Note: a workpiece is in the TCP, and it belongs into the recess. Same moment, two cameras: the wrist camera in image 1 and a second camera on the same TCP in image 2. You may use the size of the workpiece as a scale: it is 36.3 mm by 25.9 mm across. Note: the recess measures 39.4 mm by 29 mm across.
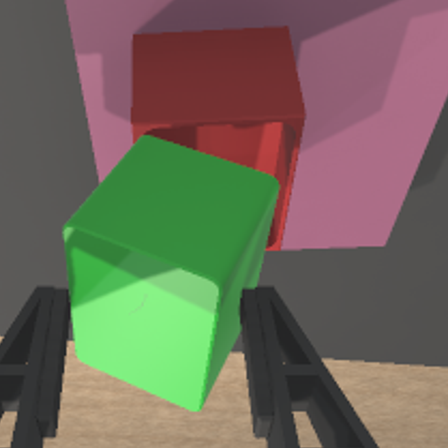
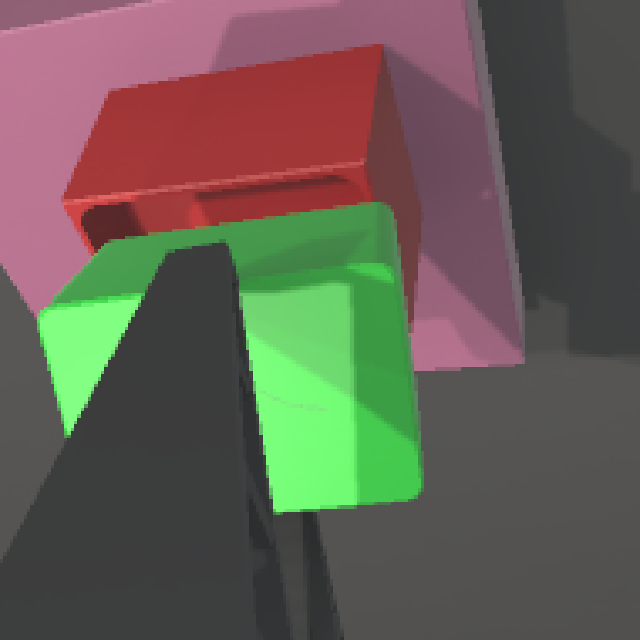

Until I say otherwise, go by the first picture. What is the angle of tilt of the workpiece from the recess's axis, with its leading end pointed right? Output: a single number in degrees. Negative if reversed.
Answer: 25

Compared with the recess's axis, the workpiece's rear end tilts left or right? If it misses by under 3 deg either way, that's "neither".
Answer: left

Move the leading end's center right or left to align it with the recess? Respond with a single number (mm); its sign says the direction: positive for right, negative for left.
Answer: 3.6

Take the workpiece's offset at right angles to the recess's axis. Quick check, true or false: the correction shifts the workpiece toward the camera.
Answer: False

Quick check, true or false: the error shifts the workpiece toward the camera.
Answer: True

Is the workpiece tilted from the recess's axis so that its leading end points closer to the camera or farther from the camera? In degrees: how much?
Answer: 12 deg farther

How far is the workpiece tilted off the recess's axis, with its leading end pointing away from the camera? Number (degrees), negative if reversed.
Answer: 12

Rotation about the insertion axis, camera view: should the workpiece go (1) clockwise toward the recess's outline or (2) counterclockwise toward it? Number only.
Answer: 2

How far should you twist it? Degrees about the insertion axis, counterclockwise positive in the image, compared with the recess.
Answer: +3

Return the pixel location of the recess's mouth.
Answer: (215, 195)

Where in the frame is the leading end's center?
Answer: (199, 230)

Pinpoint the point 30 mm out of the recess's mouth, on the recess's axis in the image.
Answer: (225, 322)

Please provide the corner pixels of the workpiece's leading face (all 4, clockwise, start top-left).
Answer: (139, 130), (282, 176), (250, 315), (136, 271)

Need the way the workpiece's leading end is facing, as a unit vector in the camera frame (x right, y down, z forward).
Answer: [0.44, -0.66, 0.61]

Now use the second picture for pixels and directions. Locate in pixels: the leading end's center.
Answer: (259, 321)

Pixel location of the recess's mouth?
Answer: (240, 271)

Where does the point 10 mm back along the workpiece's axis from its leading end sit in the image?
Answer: (250, 350)

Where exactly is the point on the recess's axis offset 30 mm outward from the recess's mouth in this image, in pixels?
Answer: (197, 447)

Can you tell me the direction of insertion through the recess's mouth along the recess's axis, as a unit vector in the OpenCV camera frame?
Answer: [0.17, -0.75, 0.64]

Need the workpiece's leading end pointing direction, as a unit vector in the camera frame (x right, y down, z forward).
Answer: [0.12, -0.35, 0.93]

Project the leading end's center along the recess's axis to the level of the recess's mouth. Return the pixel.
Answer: (276, 245)

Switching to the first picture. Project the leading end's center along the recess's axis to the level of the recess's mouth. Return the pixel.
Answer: (196, 176)

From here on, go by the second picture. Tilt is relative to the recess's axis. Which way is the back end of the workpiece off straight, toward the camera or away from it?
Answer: Toward the camera, by 28°.

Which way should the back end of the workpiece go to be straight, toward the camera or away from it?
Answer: Away from the camera, by 28°.
